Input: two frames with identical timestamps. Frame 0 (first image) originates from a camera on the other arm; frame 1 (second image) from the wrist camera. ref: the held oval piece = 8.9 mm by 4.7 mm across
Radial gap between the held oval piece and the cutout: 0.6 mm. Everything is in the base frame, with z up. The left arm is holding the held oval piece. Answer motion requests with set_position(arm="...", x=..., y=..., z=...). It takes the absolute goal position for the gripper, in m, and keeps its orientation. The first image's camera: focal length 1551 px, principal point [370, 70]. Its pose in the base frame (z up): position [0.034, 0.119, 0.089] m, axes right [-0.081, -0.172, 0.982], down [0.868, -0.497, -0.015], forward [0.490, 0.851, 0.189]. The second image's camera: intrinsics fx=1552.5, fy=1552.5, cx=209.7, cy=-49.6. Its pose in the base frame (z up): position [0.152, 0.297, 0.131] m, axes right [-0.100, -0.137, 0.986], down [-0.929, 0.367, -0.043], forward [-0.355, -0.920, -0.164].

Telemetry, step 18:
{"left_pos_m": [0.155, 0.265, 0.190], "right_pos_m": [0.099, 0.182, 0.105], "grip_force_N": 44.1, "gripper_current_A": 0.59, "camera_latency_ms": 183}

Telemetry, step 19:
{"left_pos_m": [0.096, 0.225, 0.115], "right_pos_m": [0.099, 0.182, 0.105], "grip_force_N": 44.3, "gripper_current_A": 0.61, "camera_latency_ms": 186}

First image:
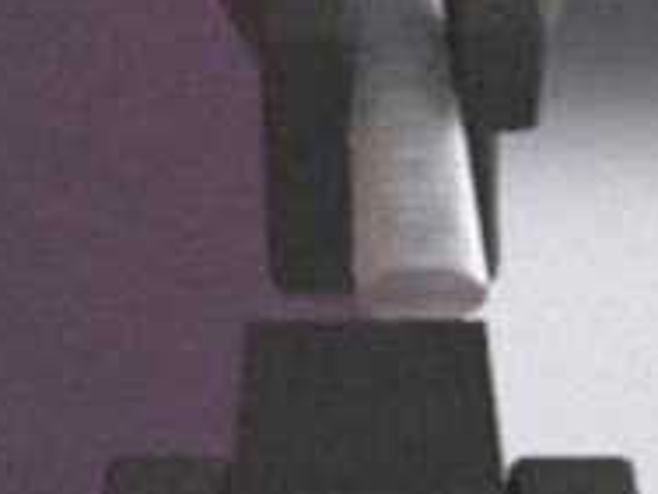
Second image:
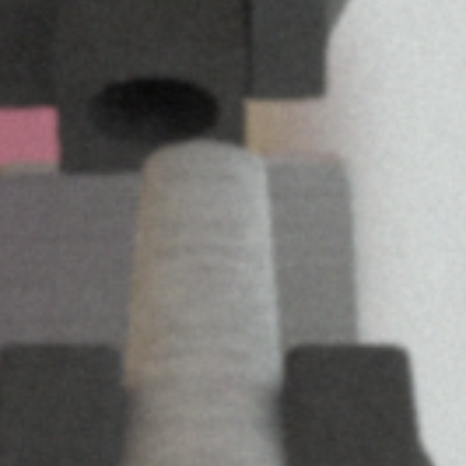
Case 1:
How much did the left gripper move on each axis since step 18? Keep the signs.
[-0.059, -0.040, -0.075]

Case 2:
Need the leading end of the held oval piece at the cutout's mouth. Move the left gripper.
set_position(arm="left", x=0.097, y=0.218, z=0.110)

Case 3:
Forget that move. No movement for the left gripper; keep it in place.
set_position(arm="left", x=0.096, y=0.225, z=0.115)
